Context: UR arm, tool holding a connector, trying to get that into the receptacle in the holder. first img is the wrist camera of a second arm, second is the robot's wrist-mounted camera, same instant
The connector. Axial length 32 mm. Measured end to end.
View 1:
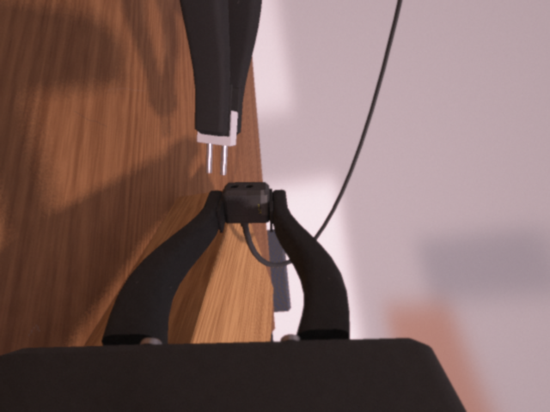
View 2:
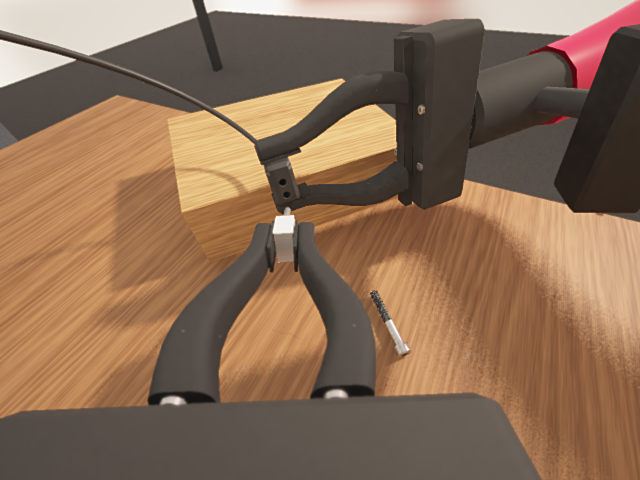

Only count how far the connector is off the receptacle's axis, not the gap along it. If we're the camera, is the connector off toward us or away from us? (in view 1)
away from us

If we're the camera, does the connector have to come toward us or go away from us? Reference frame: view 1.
toward us

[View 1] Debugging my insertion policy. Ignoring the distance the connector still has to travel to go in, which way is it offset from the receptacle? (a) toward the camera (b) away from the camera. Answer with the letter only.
b

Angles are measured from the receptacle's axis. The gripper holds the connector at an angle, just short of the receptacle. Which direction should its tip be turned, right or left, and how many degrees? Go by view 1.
Right, 8.6 degrees

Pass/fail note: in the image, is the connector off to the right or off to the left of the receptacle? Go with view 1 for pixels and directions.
Off to the left

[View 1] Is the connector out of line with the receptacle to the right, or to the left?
left

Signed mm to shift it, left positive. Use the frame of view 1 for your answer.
-13 mm

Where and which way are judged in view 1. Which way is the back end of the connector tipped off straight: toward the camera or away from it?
The back end is tipped away from the camera.
